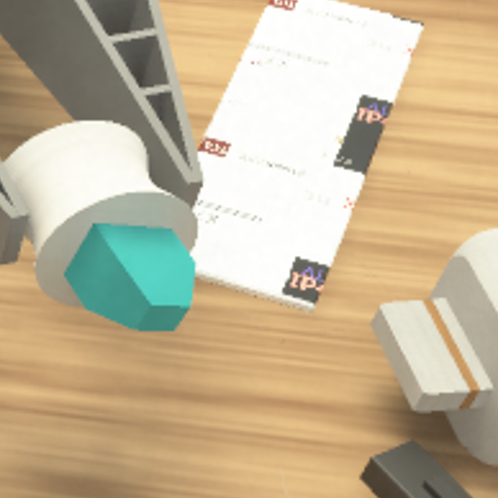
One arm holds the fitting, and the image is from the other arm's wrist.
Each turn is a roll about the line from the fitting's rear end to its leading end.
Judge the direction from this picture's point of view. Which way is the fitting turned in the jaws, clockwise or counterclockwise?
Clockwise
